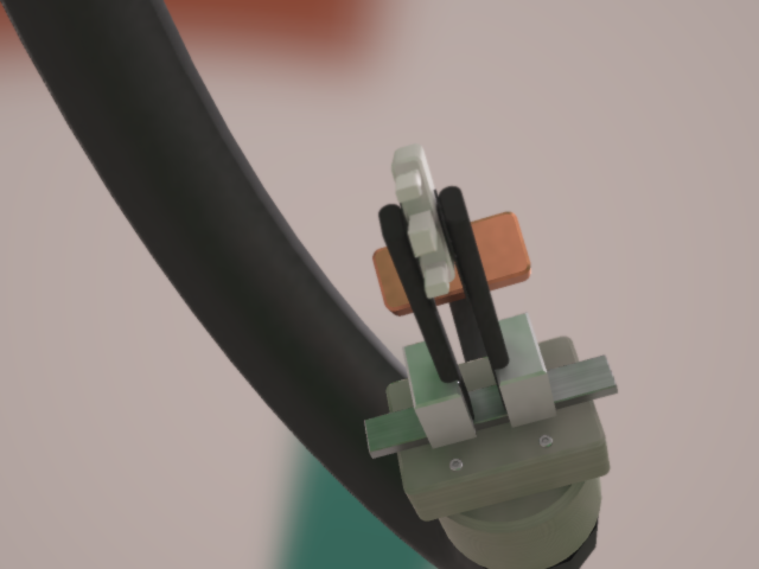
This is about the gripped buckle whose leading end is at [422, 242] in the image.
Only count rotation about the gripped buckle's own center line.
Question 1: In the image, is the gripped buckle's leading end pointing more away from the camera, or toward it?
toward
